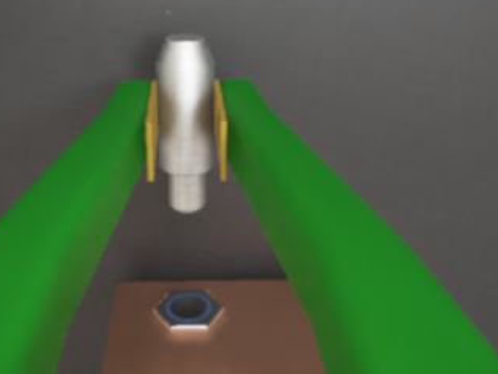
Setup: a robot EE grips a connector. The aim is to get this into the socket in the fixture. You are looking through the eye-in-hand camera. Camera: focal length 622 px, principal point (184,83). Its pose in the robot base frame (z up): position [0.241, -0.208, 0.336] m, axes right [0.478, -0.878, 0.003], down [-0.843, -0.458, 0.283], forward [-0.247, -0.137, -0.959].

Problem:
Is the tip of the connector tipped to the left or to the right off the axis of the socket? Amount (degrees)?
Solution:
0°
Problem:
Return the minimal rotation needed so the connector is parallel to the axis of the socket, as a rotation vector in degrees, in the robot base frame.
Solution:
[0, 0, 0]
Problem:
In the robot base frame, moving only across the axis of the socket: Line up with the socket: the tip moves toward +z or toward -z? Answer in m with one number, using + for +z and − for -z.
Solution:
0.0029
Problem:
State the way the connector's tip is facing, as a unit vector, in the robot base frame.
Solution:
[-0.87, -0.49, 0.00]
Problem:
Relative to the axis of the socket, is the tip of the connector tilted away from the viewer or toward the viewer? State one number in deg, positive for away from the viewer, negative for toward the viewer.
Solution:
0
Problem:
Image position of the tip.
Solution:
(187,206)
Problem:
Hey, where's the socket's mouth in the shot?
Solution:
(188,307)
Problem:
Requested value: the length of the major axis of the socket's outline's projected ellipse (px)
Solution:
38 px
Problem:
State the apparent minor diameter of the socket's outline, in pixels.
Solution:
24 px
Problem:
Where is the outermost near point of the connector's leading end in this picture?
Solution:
(187,213)
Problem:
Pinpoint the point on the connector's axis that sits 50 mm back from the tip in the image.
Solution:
(184,41)
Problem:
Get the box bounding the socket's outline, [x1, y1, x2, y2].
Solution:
[169, 295, 207, 319]
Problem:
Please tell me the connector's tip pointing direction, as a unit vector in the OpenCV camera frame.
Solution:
[0.02, 0.96, 0.28]
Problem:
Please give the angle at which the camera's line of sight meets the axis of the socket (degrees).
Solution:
54°
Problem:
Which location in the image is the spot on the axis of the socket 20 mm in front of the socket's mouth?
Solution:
(187,249)
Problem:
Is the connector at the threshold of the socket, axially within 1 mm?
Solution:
No
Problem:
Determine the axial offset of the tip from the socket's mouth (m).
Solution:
0.0325 m
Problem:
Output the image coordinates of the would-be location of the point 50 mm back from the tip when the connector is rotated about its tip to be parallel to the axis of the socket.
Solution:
(184,41)
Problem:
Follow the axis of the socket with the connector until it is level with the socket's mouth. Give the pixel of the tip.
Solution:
(188,301)
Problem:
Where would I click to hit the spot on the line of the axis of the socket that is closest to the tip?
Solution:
(186,211)
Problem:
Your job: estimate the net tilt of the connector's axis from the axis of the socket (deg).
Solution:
0°
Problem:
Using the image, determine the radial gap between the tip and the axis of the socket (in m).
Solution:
0.0029 m
